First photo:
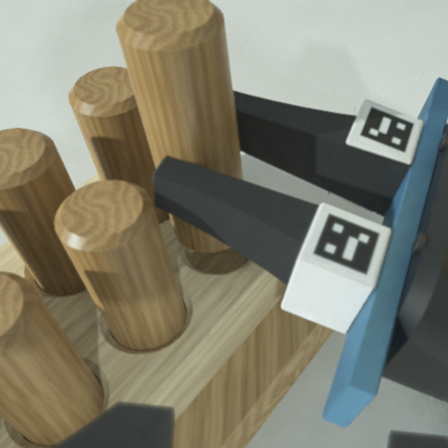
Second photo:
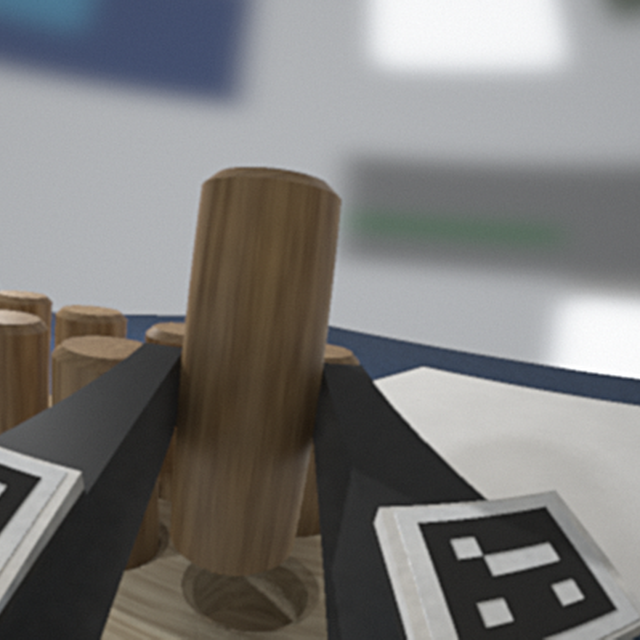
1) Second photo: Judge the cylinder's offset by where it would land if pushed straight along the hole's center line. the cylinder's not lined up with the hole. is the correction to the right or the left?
to the right
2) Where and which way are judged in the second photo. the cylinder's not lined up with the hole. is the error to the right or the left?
to the left
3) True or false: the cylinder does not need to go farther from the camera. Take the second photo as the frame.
False
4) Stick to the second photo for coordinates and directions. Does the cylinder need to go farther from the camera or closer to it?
Farther from the camera, by 1 mm.
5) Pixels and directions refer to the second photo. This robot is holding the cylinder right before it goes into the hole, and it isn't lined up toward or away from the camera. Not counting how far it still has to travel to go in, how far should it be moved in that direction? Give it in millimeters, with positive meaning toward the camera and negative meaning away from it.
-1 mm
